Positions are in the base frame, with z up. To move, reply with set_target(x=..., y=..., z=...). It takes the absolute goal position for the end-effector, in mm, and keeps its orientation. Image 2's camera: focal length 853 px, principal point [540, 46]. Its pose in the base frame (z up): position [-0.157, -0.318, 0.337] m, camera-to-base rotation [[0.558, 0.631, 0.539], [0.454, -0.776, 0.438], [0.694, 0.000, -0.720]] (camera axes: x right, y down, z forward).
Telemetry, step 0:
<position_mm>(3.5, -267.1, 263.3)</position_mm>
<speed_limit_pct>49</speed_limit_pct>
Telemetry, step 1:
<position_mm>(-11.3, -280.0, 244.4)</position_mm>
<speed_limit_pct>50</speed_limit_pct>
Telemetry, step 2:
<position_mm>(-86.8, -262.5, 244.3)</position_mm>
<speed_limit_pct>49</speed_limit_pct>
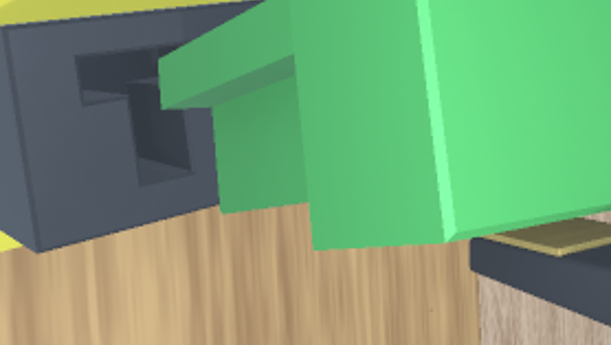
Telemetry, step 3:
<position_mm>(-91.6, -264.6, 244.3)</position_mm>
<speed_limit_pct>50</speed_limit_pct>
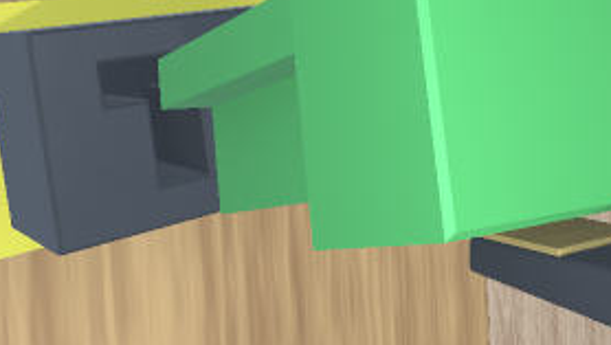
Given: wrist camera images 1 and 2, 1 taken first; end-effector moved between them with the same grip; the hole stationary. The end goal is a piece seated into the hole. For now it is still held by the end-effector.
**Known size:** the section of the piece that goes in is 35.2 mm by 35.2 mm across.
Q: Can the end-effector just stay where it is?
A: set_target(x=-91.6, y=-264.6, z=244.3)

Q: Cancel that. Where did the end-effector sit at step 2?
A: (-86.8, -262.5, 244.3)

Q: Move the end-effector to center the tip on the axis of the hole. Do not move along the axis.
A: set_target(x=-88.3, y=-261.1, z=244.3)
